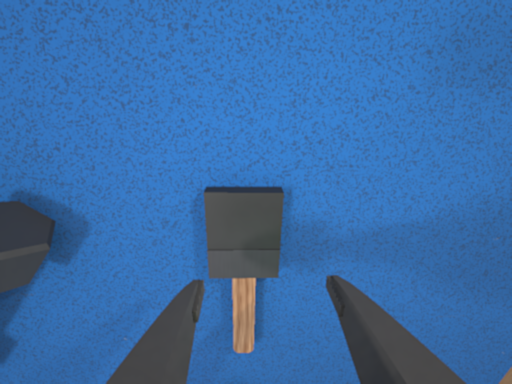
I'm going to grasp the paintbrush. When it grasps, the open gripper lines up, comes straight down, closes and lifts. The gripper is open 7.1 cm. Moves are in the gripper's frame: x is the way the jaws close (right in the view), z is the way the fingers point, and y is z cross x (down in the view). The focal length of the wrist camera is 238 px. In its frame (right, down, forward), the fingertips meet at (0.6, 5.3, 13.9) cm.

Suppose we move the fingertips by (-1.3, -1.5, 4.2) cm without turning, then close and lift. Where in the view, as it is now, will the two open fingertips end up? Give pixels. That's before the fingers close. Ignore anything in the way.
(193, 226) and (292, 223)

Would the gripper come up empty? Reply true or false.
false
